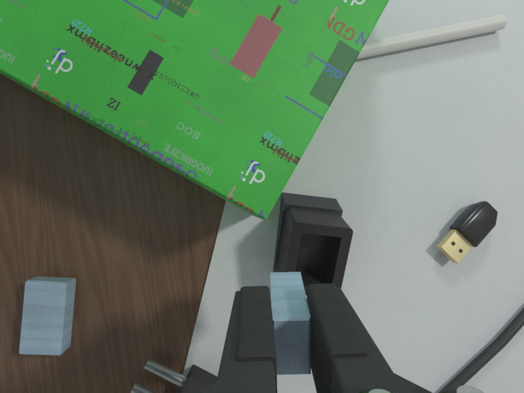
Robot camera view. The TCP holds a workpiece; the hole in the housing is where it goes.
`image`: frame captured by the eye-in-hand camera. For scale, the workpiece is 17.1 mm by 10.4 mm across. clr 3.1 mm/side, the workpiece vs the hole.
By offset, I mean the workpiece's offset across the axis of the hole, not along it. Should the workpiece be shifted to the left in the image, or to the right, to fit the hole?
It should be shifted to the right.

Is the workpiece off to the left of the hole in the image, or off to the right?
It's off to the left.

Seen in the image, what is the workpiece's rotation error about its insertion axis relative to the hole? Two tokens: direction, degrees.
anticlockwise 9.4

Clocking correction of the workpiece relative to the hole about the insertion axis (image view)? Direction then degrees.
CW 9.4 deg

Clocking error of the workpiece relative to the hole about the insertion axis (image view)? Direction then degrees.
CCW 9.4 deg

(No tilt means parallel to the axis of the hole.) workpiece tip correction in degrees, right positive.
-2.7

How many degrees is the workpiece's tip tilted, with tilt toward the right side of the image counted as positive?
2.7°

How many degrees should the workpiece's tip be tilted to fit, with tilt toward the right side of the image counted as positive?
-2.7°

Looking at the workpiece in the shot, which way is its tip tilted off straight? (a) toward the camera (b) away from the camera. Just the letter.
b

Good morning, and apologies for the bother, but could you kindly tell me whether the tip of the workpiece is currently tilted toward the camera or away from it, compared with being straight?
Away

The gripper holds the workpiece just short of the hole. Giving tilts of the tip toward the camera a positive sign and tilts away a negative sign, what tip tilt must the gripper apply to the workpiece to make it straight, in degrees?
+5.0°
